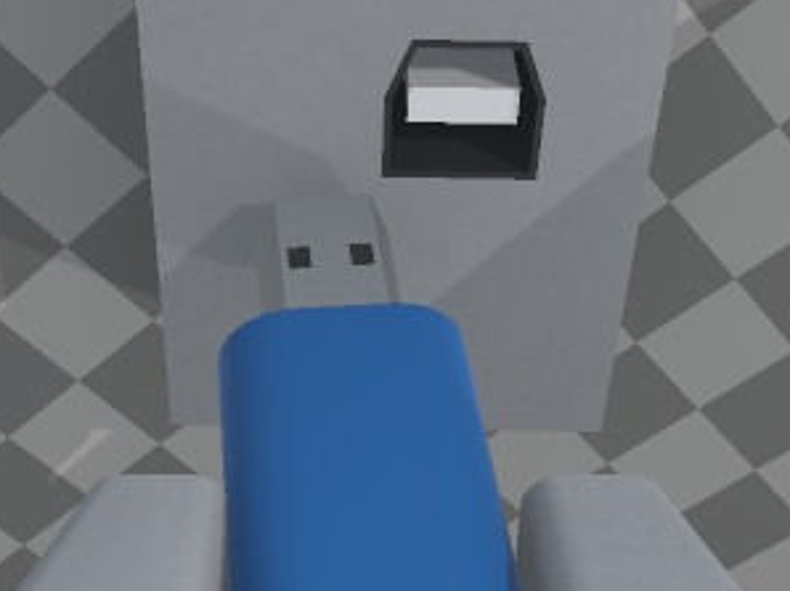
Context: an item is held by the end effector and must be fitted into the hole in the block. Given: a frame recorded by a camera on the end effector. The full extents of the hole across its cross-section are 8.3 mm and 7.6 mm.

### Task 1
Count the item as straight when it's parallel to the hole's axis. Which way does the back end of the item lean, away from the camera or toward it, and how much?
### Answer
Away from the camera, 8 degrees.

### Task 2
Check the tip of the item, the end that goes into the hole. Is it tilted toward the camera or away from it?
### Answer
Toward the camera

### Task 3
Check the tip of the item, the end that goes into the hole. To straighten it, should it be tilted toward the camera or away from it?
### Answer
Away from it

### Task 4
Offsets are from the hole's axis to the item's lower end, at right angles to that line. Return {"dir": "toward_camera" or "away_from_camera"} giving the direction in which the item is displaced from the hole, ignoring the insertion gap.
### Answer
{"dir": "away_from_camera"}

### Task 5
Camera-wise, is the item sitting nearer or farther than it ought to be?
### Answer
farther

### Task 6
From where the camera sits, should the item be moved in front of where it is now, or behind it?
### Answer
in front

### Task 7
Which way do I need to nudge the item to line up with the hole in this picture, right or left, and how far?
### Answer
Right, 8.7 mm

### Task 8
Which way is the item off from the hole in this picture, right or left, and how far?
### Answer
Left, 8.7 mm

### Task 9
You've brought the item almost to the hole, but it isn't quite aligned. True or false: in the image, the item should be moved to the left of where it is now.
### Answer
False

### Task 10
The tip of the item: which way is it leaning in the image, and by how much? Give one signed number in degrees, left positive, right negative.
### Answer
6°

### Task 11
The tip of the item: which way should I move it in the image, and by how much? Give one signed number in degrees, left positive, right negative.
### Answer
-6°
